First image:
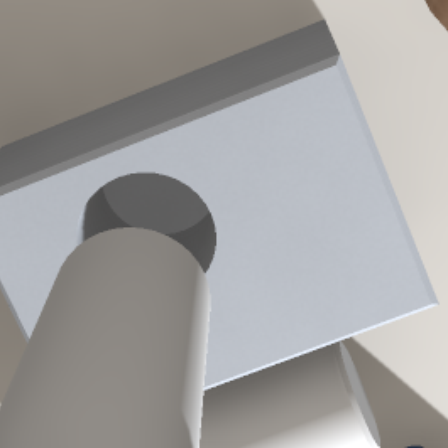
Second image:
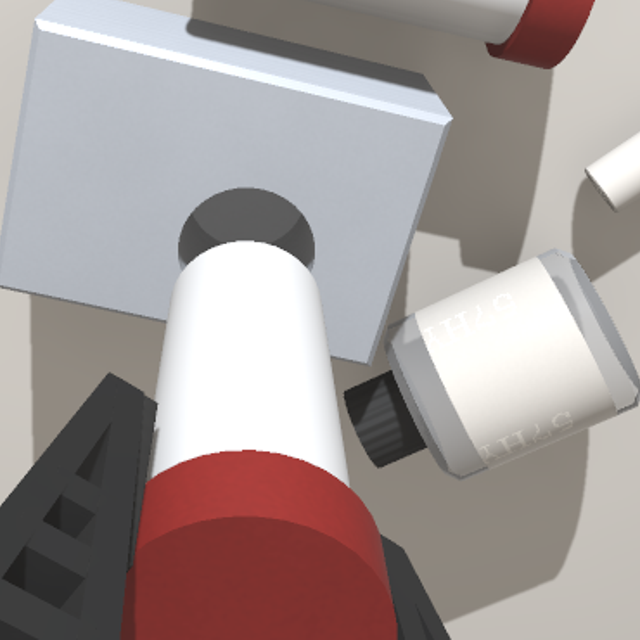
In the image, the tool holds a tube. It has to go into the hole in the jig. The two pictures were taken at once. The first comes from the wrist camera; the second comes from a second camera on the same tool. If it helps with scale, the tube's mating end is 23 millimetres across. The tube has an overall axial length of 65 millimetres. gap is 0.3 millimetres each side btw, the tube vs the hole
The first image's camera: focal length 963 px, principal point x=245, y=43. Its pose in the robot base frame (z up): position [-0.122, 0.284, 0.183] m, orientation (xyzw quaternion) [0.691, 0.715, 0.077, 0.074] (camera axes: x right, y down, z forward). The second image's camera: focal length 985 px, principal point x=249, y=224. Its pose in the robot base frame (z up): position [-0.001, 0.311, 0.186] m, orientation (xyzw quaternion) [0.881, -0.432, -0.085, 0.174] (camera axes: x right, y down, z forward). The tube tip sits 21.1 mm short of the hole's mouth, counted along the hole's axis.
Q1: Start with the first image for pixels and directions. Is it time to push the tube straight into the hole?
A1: Yes. It's lined up and straight, so guide it straight in.
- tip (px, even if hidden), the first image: x=132, y=297
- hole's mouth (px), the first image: x=146, y=238
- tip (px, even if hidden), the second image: x=245, y=308
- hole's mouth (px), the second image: x=246, y=252
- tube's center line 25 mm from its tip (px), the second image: x=245, y=398
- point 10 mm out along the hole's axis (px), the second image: x=246, y=277
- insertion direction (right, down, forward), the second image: [0.00, -0.38, 0.92]
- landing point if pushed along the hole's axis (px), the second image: x=246, y=251
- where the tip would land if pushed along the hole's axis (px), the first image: x=147, y=238
